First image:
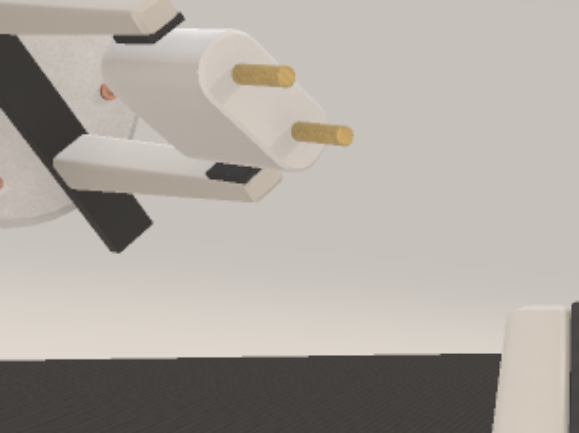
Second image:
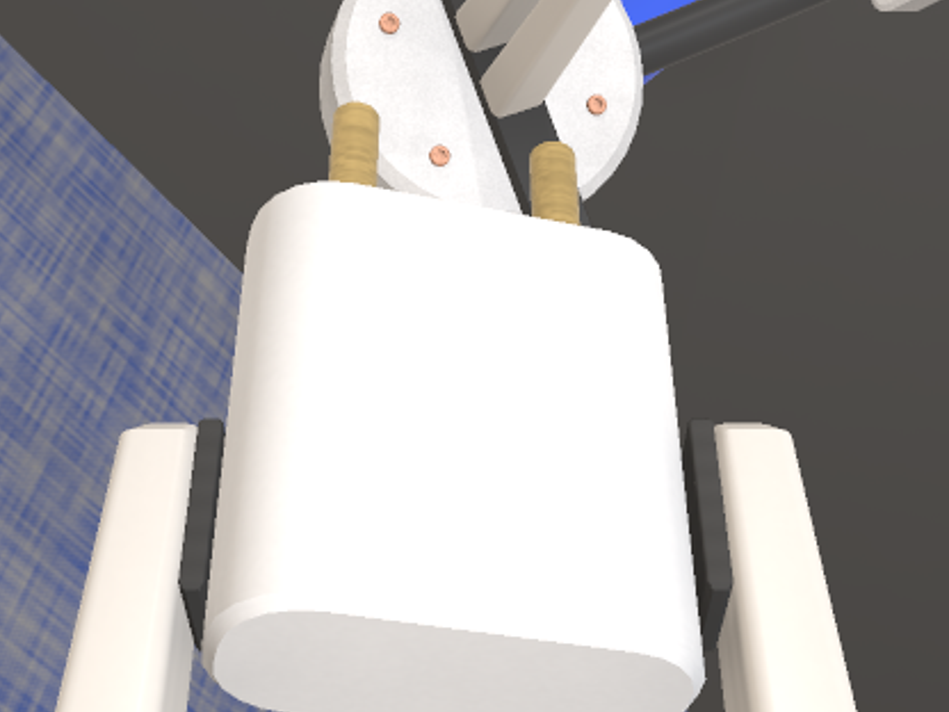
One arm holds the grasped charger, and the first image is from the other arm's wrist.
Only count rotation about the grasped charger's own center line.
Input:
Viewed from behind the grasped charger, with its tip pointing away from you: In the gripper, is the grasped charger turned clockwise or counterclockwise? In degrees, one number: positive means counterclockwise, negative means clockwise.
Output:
-15

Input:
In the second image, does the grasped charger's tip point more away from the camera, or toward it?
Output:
away
